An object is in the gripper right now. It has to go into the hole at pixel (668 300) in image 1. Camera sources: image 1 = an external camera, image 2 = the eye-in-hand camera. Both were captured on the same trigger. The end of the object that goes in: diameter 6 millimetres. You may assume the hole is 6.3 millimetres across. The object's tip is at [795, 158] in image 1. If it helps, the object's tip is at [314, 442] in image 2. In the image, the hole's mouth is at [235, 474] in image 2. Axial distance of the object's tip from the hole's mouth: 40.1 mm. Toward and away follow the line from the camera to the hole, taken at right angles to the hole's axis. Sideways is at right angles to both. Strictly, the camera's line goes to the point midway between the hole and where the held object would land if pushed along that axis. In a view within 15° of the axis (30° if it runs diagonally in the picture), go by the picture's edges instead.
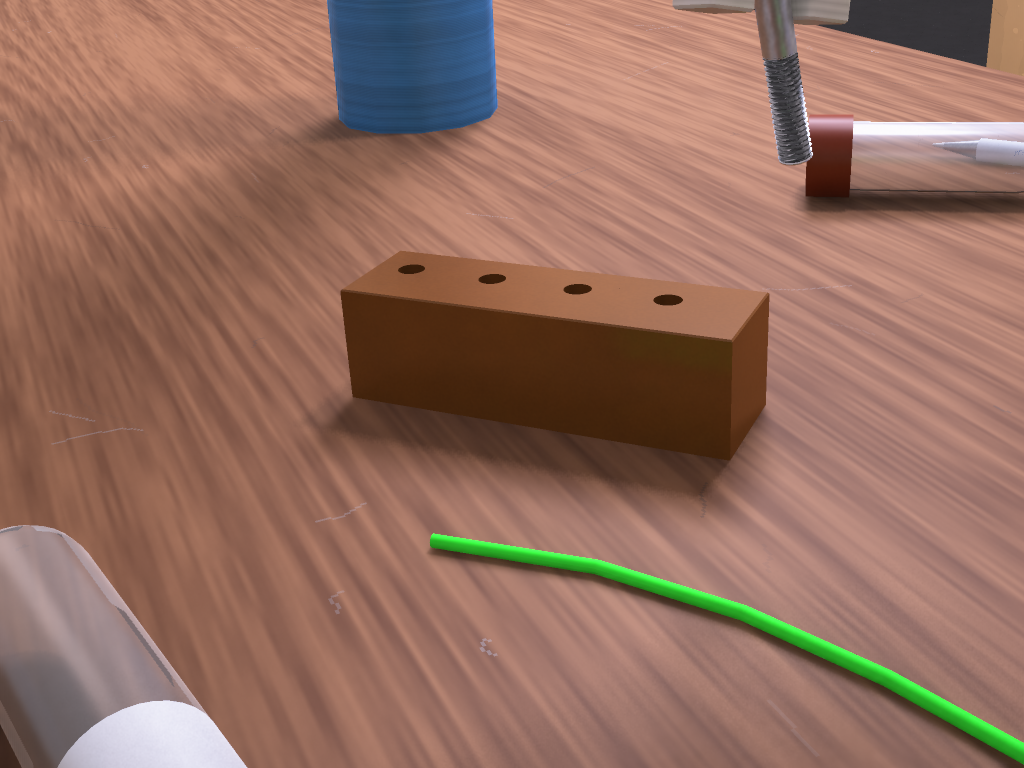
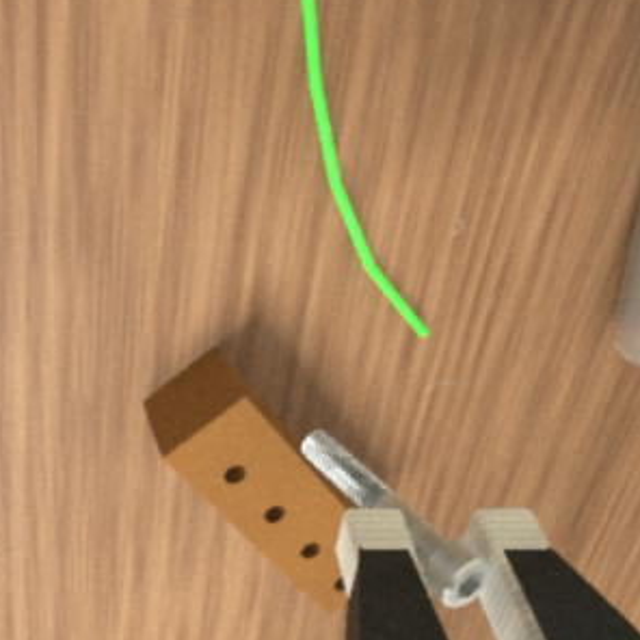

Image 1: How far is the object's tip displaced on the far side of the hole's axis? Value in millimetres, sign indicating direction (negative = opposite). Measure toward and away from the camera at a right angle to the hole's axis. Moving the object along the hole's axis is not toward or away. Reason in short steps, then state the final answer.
Image 1: leading end at [795, 158], hole at [668, 300]
Image 2: leading end at [314, 442], hole at [235, 474]
Let g be the gap along the axis, d the offset away from image 1's camera, and s the offset to the right in image 1
s ≈ 23.7 mm
In image 1 it looks 24.4 mm out along the axis: 0.93 g + 0.37 d - 0.02 s = 24.4
In image 2 it looks 16.3 mm across the axis (right is positive): -0.86 d - 0.51 s = 16.3
Solving: g = 39.9 mm, d = -33.0 mm
So: -33.0
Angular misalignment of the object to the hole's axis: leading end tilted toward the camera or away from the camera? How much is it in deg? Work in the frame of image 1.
away, 8°
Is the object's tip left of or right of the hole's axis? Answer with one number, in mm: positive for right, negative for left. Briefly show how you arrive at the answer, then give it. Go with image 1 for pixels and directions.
Leading end at [795, 158], hole at [668, 300]
Gap along the axis ≈ 40.1 mm
Pushed straight in, it lands at [787, 367]
Its miss has a component of 119.9 px right
Scale that way ≈ 5.06 px/mm
Offset = 119.9 / 5.06 = 23.7 mm
So: 23.7
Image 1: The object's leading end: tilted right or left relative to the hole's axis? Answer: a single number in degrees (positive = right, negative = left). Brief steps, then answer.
Leading end at [795, 158]
20 mm back along its center line: [779, 49]
If it were straight, that would be at [800, 42]
The difference has a component of 21.8 px left
At about 6.1 px/mm, that's 21.8 / 6.1 = 3.6 mm
Its back end leans asin(3.6 / 20) = 10° that way, so its leading end points right
So: 10
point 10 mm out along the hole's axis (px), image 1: [668, 255]
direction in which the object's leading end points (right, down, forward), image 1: [0.25, 0.83, 0.51]
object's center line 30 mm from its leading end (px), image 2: [432, 550]
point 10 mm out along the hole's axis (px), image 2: [247, 499]
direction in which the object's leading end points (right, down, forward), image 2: [-0.41, -0.41, 0.82]
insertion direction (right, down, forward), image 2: [-0.19, -0.44, 0.88]
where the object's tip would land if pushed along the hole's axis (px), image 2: [245, 342]
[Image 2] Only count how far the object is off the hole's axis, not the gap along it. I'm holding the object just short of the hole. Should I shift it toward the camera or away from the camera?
I should shift it away from the camera.
